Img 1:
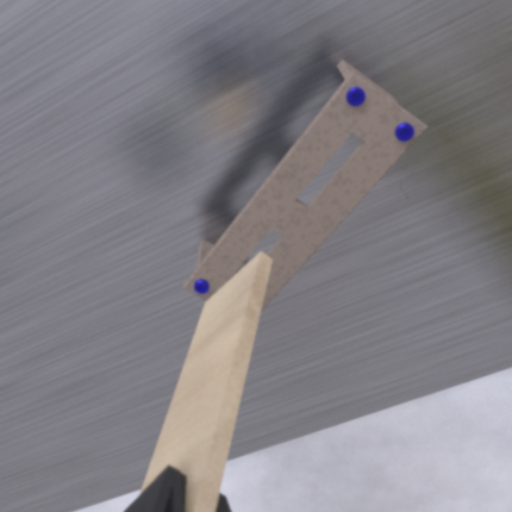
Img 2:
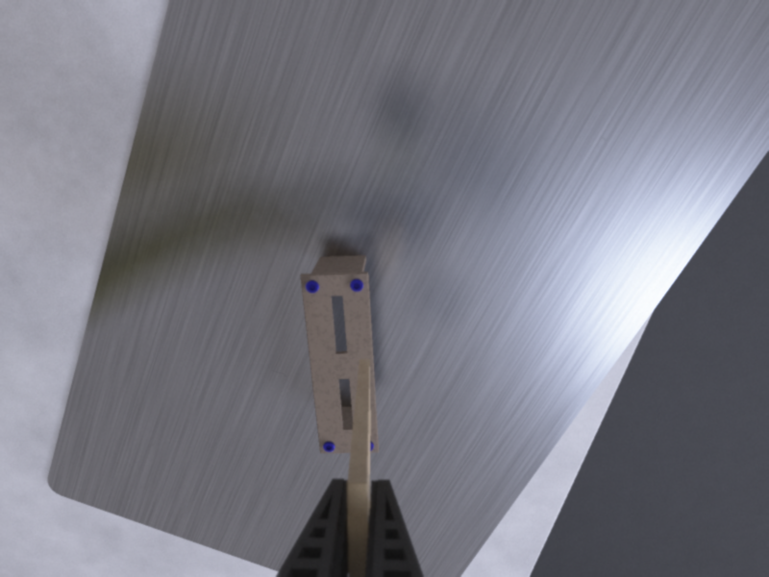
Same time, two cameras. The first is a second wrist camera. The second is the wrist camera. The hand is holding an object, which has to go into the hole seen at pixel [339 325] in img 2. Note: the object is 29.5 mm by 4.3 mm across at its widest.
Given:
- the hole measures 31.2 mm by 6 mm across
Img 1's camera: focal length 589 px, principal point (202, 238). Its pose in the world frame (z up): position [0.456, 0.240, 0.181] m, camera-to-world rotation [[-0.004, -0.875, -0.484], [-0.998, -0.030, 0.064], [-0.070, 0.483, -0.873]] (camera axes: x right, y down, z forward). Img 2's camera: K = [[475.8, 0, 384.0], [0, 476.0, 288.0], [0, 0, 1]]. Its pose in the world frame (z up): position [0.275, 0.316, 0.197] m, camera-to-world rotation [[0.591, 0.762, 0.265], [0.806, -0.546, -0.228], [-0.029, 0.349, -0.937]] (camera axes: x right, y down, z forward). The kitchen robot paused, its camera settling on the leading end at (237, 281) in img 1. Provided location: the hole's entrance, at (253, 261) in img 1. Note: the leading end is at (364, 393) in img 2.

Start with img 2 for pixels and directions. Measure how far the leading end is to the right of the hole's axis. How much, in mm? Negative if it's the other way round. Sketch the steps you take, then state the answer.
Leading end at (364, 393), hole at (339, 325)
Gap along the axis ≈ 42.1 mm
Pushed straight in, it lands at (370, 346)
Its miss has a component of 35.1 px to the right
Scale that way ≈ 2.03 px/mm
Offset = 35.1 / 2.03 = 17.3 mm
=> 17.3
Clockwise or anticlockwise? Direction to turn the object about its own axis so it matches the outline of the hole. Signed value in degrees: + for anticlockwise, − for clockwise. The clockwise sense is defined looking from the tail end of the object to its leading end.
2
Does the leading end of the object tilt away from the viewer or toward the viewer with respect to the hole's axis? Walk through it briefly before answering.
If it were straight, the object would be seen about 33° from end-on
It's seen about 21° from end-on
Its tail end leans 33 - 21 = 12° toward the viewer, so its leading end points away from the viewer
=> away
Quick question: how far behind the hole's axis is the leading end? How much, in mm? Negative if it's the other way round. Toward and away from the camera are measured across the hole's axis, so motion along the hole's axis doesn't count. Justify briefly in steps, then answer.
Img 2: leading end at (364, 393), hole at (339, 325)
Img 1: leading end at (237, 281), hole at (253, 261)
Let g be the gap along the axis, d the offset away from img 2's camera, and s the offset to the right in img 2
s ≈ 17.3 mm
In img 2 it looks 24.2 mm out along the axis: 0.44 g + 0.9 d - 0.08 s = 24.2
In img 1 it looks 6.0 mm out along the axis: 0.52 g - 0.55 d - 0.66 s = 6.0
Solving: g = 41.9 mm, d = 7.9 mm
=> 7.9
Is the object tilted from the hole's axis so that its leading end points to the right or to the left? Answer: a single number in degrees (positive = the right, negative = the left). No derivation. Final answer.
-1
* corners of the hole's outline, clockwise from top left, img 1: (271, 228), (284, 237), (236, 292), (224, 285)
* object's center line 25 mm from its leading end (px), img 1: (220, 339)
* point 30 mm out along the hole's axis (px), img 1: (253, 307)
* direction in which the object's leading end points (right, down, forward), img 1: [0.23, -0.59, 0.78]
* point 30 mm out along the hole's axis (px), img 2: (330, 354)
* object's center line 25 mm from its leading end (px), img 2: (363, 418)
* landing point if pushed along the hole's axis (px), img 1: (239, 219)
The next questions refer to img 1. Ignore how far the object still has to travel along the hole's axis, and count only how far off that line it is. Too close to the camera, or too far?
Too close.
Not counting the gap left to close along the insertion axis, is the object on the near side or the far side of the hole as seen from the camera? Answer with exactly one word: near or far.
near
